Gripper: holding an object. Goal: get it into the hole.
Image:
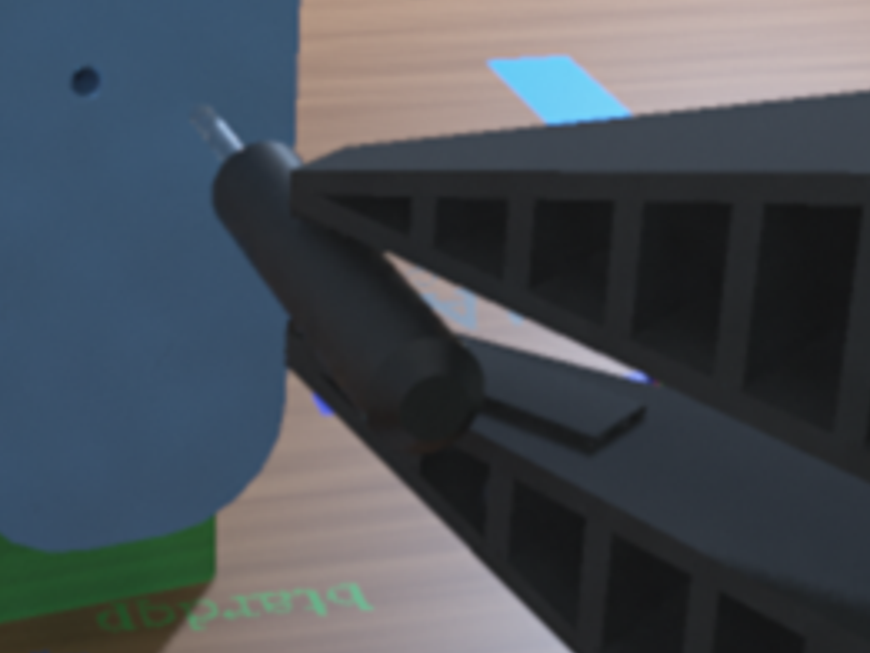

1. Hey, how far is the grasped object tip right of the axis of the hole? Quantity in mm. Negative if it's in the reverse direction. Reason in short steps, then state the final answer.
Tip at (192, 104), hole at (86, 83)
Gap along the axis ≈ 10.3 mm
Pushed straight in, it lands at (156, 71)
Its miss has a component of 70.7 px right
Scale that way ≈ 9.26 px/mm
Offset = 70.7 / 9.26 = 7.6 mm
Answer: +7.6

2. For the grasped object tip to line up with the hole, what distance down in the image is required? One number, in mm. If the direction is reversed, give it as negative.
+0.2

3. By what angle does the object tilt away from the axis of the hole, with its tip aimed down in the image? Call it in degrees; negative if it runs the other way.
+2

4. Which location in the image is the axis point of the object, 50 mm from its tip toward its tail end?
(344, 295)

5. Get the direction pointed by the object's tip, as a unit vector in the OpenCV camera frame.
[-0.26, -0.34, 0.90]

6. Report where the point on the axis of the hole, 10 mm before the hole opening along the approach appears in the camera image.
(119, 115)

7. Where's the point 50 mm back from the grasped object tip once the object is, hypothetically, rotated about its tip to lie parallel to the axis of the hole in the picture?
(415, 308)
